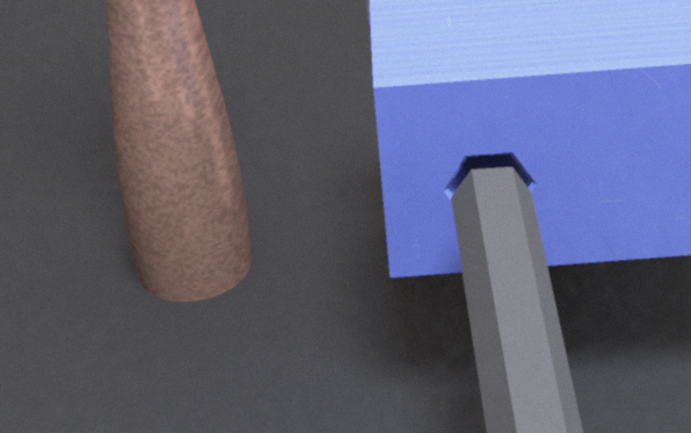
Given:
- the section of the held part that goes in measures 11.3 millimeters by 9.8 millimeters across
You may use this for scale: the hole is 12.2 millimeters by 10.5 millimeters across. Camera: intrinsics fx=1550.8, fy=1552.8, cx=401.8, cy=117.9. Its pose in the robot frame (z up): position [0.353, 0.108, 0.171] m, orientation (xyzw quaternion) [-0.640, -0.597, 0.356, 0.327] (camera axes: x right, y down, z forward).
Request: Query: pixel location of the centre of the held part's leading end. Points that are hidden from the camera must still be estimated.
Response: (490, 191)
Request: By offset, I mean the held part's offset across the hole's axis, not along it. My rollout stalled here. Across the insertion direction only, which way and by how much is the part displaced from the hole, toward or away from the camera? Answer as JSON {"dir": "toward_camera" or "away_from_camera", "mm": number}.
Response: {"dir": "toward_camera", "mm": 4}
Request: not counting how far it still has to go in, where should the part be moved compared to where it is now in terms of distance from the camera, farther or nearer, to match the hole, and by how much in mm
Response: farther, 4 mm
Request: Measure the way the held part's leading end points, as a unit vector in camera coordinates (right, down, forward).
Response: [-0.08, -0.62, 0.78]
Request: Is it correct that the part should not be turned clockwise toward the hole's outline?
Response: Yes
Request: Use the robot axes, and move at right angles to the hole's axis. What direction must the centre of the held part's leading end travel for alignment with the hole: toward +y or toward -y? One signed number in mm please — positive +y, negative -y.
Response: 0
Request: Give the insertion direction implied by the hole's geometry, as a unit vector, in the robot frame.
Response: [-1.00, -0.01, 0.00]
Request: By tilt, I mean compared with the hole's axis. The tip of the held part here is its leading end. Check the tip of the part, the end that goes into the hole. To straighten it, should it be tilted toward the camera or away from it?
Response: Away from it
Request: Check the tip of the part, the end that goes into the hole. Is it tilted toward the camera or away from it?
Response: Toward the camera
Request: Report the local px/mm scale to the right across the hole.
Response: 6.9
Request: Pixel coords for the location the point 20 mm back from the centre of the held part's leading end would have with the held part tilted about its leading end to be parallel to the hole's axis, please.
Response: (503, 280)
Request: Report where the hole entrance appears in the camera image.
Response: (490, 187)
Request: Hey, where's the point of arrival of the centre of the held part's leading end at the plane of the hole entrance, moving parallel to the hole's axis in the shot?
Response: (486, 167)
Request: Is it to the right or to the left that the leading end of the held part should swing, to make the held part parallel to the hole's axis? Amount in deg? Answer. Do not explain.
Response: right, 1.2 deg
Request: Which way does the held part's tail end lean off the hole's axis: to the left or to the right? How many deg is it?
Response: right, 1.2 deg
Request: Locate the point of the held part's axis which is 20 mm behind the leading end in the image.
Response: (509, 293)
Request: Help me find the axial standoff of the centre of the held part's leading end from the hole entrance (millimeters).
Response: 6 mm
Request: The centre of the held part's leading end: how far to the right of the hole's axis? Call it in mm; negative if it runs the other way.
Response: 0
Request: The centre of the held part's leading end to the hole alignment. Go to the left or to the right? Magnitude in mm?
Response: 0 mm
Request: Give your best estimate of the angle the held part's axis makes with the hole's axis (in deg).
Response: 7.0 deg
